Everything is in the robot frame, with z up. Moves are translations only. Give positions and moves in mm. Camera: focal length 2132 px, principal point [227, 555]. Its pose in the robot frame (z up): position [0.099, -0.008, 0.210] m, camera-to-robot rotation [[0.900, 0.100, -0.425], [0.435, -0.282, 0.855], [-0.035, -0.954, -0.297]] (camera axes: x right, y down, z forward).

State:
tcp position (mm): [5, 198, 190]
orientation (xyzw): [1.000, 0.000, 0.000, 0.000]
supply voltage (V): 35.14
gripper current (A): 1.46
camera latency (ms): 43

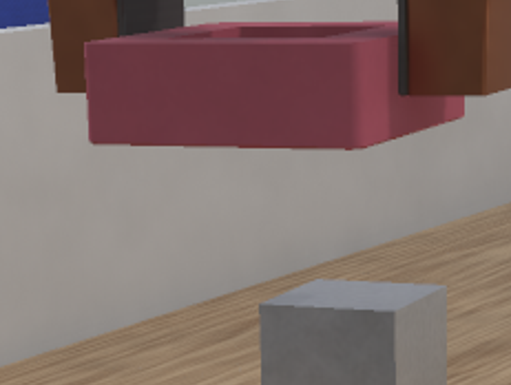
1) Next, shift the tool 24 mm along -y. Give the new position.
[5, 174, 190]
